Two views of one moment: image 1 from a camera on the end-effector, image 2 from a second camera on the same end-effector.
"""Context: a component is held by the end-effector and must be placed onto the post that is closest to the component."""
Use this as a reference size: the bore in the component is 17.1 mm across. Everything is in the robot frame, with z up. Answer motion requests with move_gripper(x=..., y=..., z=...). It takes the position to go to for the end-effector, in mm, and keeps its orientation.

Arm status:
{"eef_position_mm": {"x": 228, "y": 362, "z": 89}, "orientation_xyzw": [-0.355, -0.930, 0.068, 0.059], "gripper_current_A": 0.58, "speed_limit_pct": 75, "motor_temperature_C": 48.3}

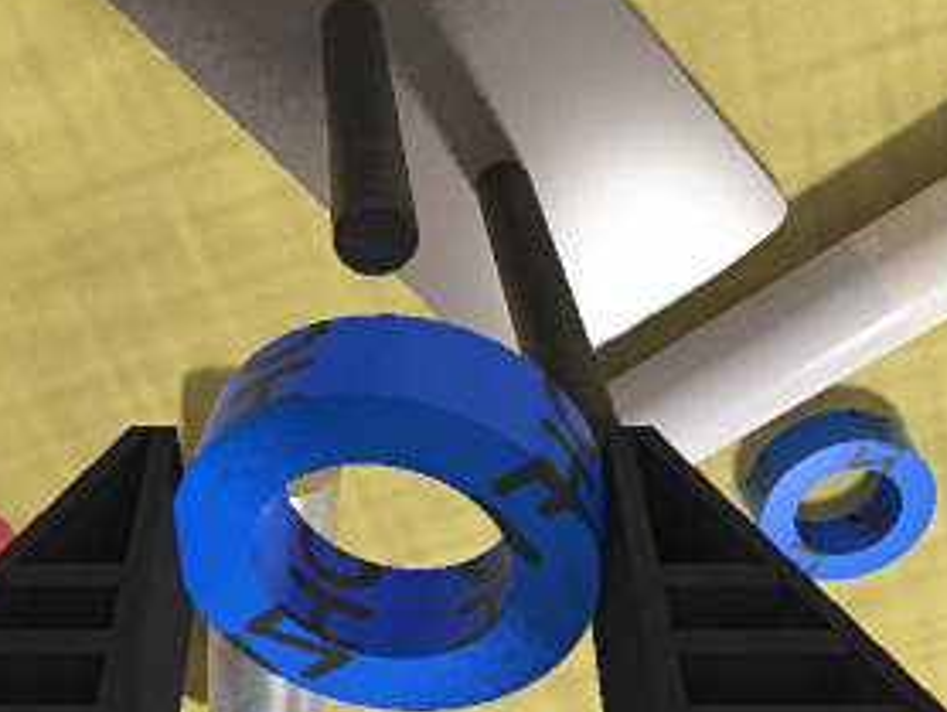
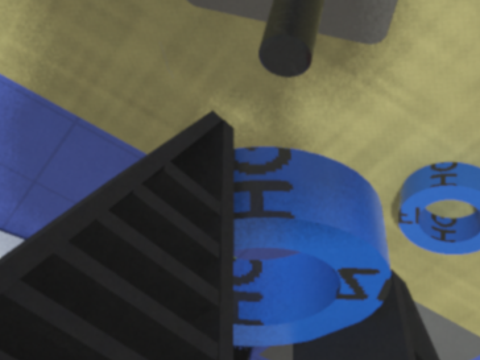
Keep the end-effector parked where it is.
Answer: move_gripper(x=228, y=362, z=89)

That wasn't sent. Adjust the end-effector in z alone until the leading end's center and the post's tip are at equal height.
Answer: move_gripper(x=228, y=362, z=57)
